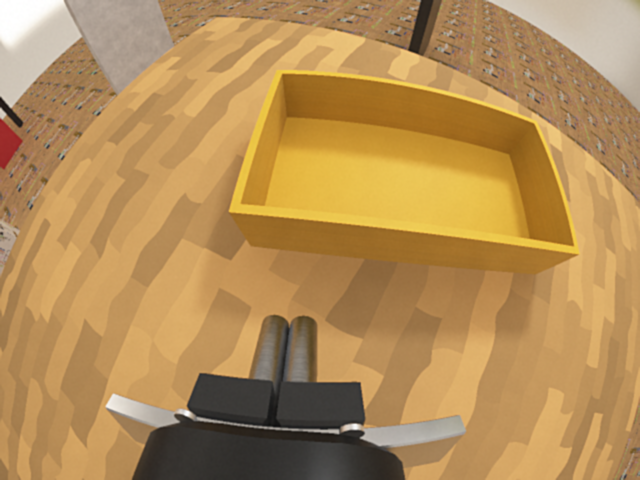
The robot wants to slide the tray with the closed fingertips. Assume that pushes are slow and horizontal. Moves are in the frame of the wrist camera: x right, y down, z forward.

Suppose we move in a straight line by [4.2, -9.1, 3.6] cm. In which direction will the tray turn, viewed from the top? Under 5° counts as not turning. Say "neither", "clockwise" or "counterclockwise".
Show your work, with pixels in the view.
The push goes from [290, 326] to [378, 130].
In the view, it goes mostly up.
The center of mass is at [420, 174]. Projected to the push's height, it's at [430, 156].
The push's line passes left of the center of mass.
Pushing up, left of the center of mass, turns it clockwise.
Answer: clockwise

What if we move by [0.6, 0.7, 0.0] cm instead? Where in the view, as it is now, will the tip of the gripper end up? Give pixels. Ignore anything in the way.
[307, 344]
